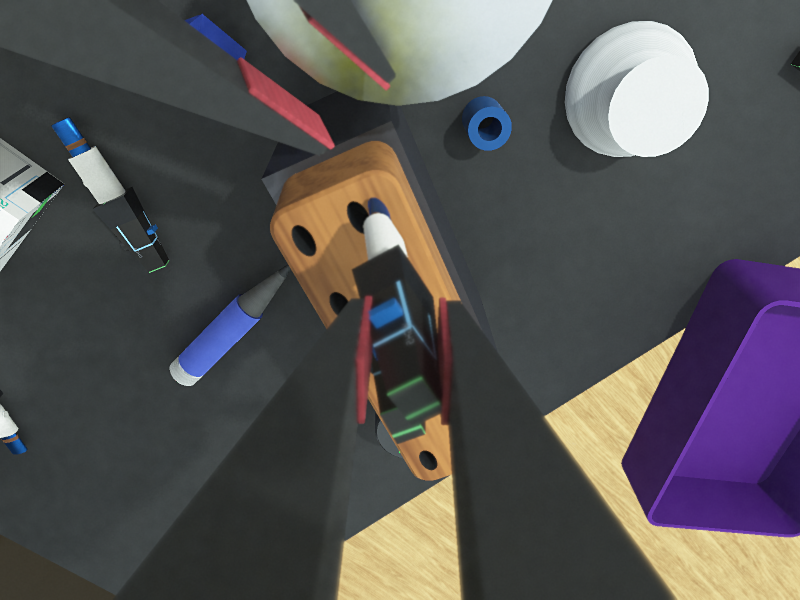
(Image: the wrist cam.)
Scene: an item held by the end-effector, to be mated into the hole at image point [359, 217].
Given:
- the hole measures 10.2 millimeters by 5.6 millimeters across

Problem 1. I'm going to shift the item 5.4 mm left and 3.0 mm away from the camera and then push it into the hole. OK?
Not yet. Tilt the item's tail end 4° left and 4° toward the camera, pivoting on its tip. Twist it 6° clockwise, as seen from its tail end. Then make that move, and guide it straight in.
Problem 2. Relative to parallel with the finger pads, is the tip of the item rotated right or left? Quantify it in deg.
left, 8°
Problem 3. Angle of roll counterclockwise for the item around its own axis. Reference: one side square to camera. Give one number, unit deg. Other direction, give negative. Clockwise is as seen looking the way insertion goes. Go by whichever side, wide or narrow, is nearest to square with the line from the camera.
20
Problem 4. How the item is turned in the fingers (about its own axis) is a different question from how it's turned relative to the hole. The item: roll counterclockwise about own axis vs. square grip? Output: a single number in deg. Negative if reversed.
30
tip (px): (379, 210)
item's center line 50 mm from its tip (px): (400, 319)
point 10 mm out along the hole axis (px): (358, 232)
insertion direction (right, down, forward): [-0.04, -0.51, 0.86]
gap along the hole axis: 2.2 mm
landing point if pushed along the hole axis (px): (378, 207)
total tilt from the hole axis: 6°
